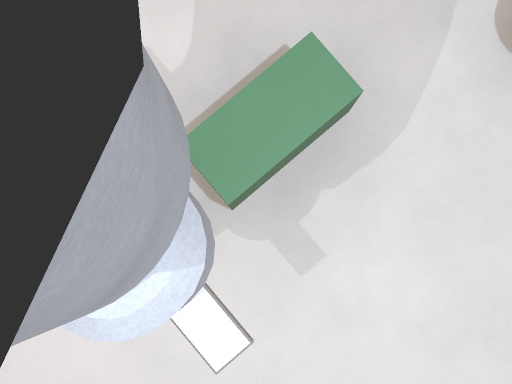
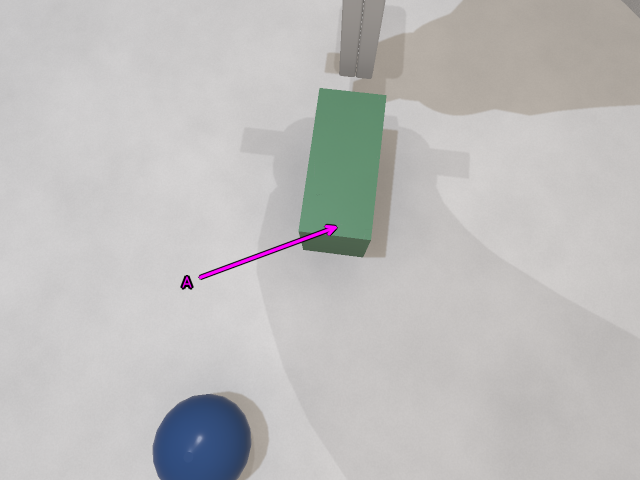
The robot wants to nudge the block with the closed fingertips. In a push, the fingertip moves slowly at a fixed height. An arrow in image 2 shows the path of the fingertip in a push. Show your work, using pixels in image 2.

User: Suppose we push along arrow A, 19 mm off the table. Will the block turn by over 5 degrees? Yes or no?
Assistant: Center of mass: (342, 177)
Path: (200, 277) to (335, 227)
Looking along the push, its line passes 21 mm right of the center of mass.
Pushing on the right turns it counterclockwise.
Answer: Yes
